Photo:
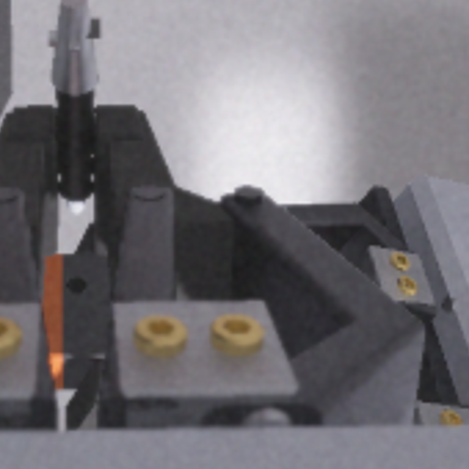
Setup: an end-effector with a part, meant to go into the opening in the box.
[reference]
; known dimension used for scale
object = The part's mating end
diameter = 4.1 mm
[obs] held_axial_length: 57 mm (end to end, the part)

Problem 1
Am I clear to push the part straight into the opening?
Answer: Yes. It's lined up and straight, so push it straight in.
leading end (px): (76, 211)
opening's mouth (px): (76, 285)
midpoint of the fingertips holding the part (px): (75, 162)
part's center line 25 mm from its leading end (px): (75, 131)
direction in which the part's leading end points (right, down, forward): [0.00, 0.69, 0.72]
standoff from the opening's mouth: 28.9 mm
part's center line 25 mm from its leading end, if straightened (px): (75, 131)
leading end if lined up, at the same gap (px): (75, 210)
